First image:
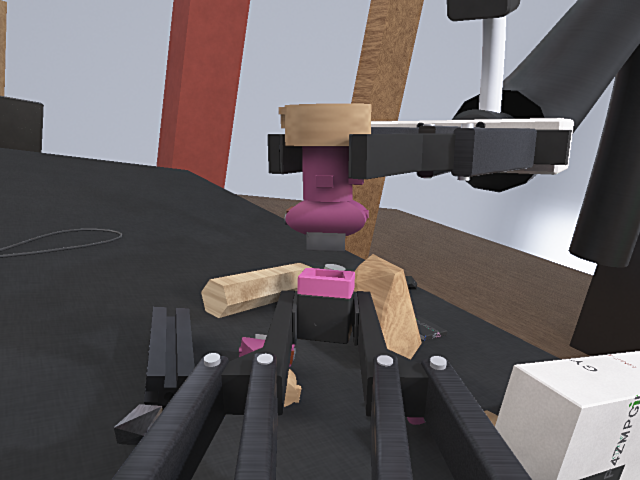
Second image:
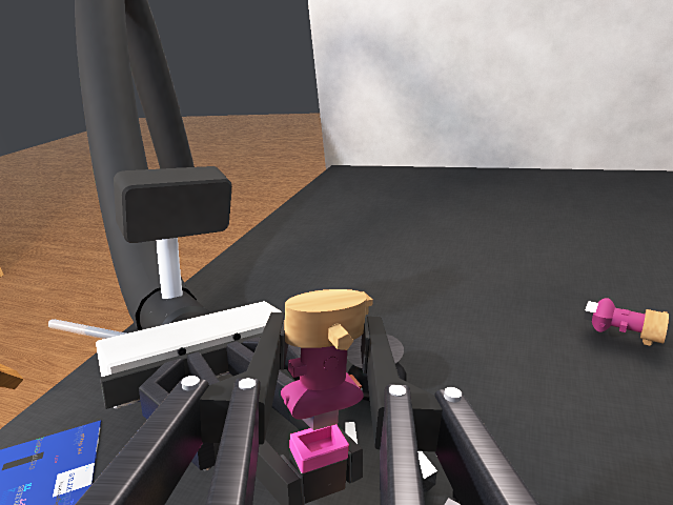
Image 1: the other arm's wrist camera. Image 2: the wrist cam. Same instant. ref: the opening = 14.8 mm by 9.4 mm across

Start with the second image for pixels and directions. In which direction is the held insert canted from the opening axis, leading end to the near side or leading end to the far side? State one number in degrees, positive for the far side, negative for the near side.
-4
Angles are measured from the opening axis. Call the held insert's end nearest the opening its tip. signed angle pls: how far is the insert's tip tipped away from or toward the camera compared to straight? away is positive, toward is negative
-4°
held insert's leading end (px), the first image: (327, 248)
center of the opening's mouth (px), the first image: (327, 273)
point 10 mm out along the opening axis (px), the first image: (328, 247)
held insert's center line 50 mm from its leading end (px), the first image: (327, 106)
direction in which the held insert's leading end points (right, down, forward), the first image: [0.00, 0.97, 0.24]
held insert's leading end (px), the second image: (320, 420)
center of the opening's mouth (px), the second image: (319, 439)
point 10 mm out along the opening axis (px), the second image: (320, 419)
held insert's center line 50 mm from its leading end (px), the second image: (326, 301)
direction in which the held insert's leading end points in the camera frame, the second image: [-0.06, 0.94, 0.34]
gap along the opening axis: 0.95 cm
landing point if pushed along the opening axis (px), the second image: (319, 439)
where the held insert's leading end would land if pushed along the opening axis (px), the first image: (326, 273)
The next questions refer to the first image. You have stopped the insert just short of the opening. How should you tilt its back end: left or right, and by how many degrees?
Right, 3°
